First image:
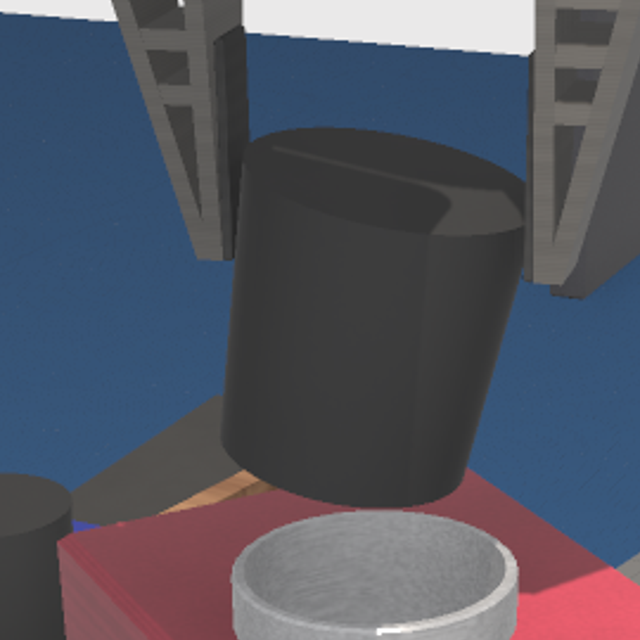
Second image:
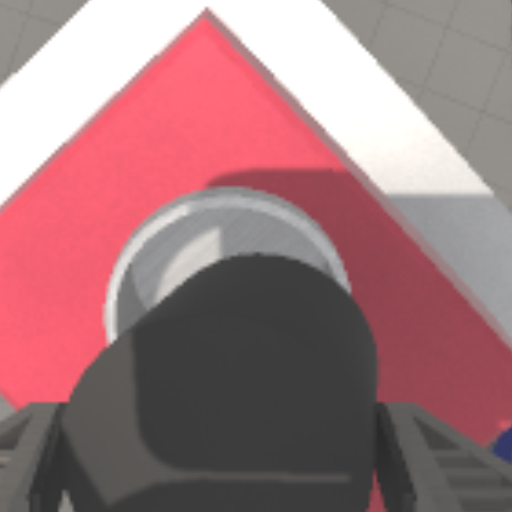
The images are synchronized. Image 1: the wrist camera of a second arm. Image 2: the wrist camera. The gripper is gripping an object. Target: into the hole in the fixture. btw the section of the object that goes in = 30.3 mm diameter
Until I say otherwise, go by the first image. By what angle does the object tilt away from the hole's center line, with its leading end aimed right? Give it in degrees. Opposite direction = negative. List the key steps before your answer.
Leading end at (342, 450)
30 mm back along its center line: (389, 196)
If it were straight, that would be at (337, 188)
The difference has a component of 50.9 px right
At about 9.33 px/mm, that's 50.9 / 9.33 = 5.5 mm
Its back end leans asin(5.5 / 30) = 11° that way, so its leading end points left
Answer: -11
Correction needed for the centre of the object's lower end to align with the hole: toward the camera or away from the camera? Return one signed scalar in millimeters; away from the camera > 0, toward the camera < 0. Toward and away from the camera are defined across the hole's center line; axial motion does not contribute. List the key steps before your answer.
The first image: leading end at (342, 450), hole at (374, 566)
The second image: leading end at (263, 365), hole at (229, 319)
Let g be the gap along the axis, d the offset away from the first image's camera, and s the offset to the right in the first image
s ≈ -3.4 mm
In the first image it looks 13.3 mm out along the axis: 0.91 g + 0.42 d = 13.3
In the second image it looks 5.7 mm out along the axis: 0.29 g + 0.92 d + 0.26 s = 5.7
Solving: g = 13.2 mm, d = 3.0 mm
Answer: -3.0
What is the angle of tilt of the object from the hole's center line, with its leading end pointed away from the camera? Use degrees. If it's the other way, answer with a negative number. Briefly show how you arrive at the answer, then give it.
If it were straight, the object would be seen about 68° from end-on
It's seen about 66° from end-on
Its back end leans 68 - 66 = 2° toward the camera, so its leading end points away from the camera
Answer: 2
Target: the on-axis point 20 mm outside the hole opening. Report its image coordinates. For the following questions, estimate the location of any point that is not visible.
(372, 403)
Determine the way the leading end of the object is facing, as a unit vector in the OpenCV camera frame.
[-0.15, 0.82, 0.55]
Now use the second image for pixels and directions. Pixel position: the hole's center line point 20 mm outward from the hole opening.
(230, 368)
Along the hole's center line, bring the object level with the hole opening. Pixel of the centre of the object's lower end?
(260, 332)
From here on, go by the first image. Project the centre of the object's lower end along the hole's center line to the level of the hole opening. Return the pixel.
(344, 556)
